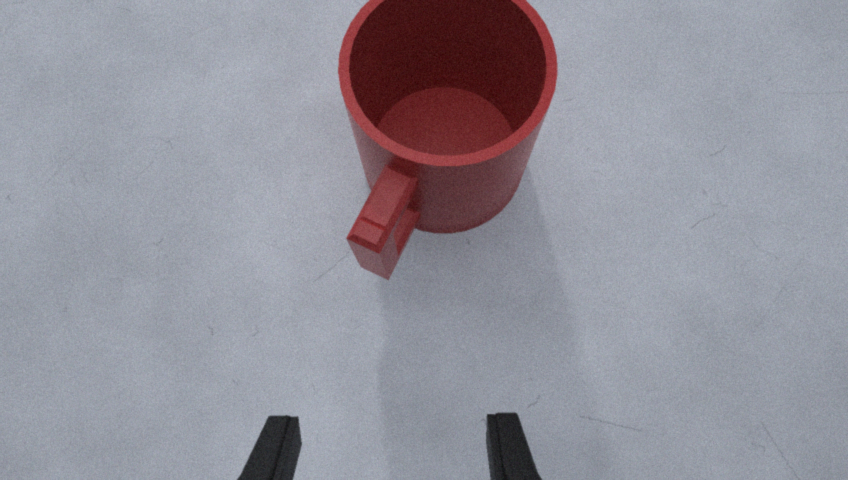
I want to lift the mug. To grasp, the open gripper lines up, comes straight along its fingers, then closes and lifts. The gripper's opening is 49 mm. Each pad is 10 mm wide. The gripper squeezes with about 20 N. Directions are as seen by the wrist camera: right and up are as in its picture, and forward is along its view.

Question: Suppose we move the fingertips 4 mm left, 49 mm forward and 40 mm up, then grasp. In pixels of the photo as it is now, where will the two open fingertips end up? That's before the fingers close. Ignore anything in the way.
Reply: (316, 268) and (458, 266)

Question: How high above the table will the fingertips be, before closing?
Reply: 43 mm

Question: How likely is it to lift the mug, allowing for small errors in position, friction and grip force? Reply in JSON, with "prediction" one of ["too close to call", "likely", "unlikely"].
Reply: {"prediction": "unlikely"}
